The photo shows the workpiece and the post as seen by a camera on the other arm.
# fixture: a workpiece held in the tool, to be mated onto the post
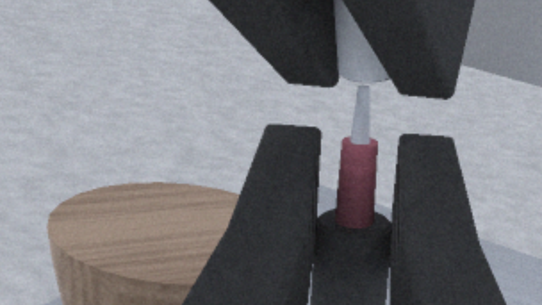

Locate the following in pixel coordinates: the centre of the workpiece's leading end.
(370, 72)

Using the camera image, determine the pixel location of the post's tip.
(364, 86)

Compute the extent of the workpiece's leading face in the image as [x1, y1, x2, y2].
[338, 60, 402, 83]

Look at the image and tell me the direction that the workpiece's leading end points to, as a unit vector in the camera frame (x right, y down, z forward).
[0.02, 0.90, 0.43]

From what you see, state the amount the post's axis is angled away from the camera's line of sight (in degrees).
75°

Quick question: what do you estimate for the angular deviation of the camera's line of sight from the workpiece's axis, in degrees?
69°

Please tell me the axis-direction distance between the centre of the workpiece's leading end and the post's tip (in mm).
2.6 mm

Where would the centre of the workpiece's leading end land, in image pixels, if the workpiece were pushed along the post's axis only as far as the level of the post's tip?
(369, 88)

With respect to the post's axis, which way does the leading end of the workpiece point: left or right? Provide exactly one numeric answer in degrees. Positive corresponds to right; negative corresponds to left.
7

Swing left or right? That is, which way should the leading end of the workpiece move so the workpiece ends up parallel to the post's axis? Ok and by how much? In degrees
left, 7°

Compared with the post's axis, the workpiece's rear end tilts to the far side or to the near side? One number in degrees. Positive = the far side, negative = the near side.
-7

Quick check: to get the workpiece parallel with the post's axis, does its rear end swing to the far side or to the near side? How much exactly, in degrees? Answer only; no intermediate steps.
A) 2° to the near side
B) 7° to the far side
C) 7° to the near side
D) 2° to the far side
B
